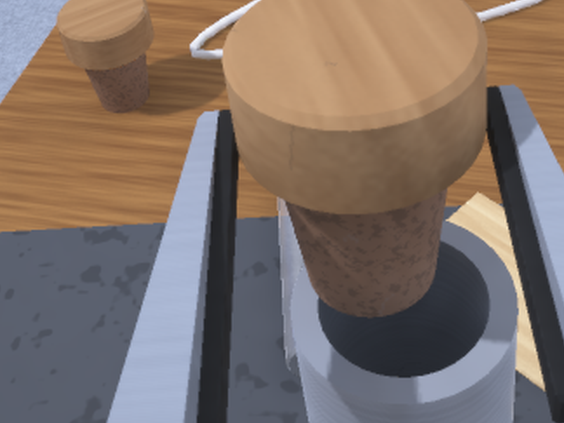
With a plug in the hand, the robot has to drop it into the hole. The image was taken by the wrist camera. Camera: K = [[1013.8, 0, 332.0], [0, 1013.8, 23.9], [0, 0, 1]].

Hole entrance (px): (403, 300)
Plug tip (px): (371, 265)
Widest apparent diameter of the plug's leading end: 127 px
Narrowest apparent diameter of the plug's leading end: 97 px
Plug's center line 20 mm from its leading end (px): (362, 148)
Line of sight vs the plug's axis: 41°
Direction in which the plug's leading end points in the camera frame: [0.08, 0.81, 0.58]

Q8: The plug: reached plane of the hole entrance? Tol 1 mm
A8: Yes
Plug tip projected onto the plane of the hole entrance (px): (371, 268)

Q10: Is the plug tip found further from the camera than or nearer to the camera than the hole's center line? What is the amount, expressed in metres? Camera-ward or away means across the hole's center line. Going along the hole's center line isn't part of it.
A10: Further, 0.0053 m

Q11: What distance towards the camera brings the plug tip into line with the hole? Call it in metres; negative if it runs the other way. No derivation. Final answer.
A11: 0.0053

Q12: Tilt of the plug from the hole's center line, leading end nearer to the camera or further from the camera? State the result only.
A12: Nearer

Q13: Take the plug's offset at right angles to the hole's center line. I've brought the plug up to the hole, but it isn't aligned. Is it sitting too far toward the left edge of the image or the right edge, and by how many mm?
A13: The left edge, 3.6 mm

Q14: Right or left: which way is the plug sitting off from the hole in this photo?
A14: left
